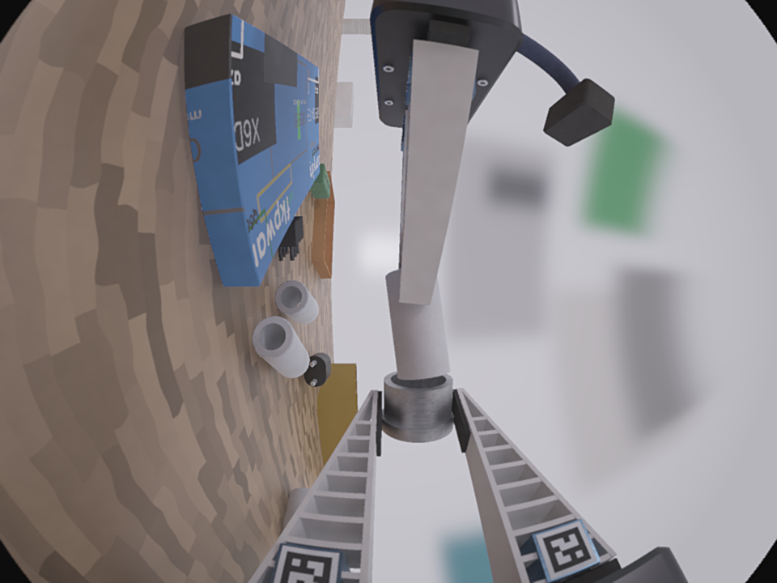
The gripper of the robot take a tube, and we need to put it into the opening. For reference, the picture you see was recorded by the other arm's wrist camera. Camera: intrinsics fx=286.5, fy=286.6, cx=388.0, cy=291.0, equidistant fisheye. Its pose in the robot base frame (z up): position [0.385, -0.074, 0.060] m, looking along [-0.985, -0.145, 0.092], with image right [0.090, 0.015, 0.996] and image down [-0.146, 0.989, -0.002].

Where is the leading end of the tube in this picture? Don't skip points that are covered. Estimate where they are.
(424, 374)

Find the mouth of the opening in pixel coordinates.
(418, 378)

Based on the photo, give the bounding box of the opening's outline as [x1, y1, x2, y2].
[390, 370, 446, 388]

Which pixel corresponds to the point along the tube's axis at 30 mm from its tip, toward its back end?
(415, 309)

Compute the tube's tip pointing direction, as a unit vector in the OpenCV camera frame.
[0.12, 0.98, -0.15]

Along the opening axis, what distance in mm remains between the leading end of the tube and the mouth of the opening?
2.6 mm

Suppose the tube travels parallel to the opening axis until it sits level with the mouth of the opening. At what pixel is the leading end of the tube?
(423, 379)

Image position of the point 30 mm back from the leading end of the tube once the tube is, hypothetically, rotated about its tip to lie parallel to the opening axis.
(425, 308)

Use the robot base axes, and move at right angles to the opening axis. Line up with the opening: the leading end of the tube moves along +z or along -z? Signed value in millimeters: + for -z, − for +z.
2.3

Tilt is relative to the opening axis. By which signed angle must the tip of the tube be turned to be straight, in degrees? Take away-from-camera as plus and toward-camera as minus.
+9°

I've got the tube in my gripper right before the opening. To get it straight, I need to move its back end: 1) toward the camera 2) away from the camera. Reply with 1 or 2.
1

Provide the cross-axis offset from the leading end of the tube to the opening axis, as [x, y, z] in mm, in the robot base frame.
[-1.4, -0.2, -2.3]

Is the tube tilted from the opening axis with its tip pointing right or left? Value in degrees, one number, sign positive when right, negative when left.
8

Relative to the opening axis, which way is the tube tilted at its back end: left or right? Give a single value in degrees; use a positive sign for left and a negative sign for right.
8

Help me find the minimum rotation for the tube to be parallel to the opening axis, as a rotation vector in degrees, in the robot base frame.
[-6, -1, 10]

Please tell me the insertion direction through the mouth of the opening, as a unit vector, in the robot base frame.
[-0.16, 0.99, 0.00]
